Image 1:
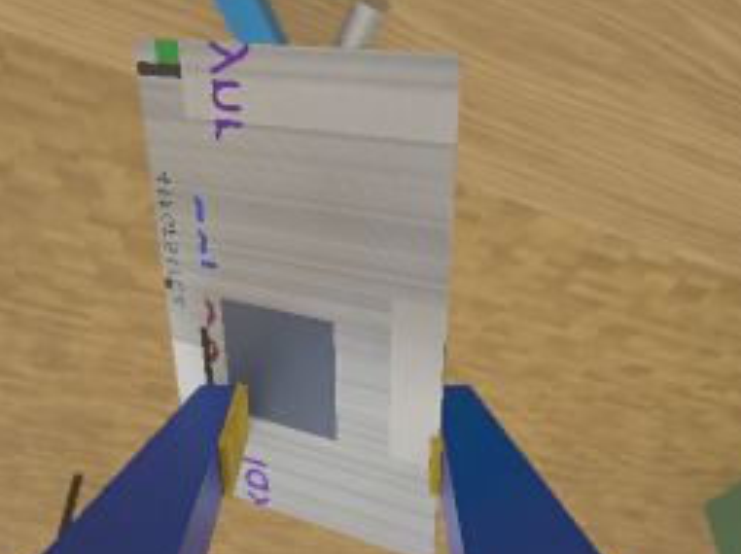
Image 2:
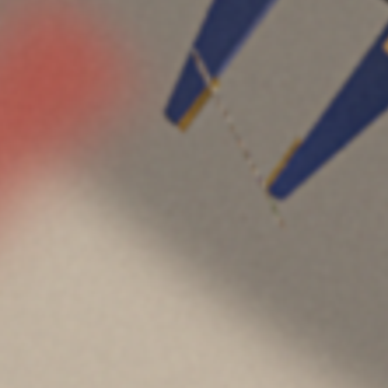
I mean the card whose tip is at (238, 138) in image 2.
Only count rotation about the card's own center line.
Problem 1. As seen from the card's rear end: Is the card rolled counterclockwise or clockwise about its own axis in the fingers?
Counterclockwise
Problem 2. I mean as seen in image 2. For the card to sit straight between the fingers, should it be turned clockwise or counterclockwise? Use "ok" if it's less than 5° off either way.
Counterclockwise
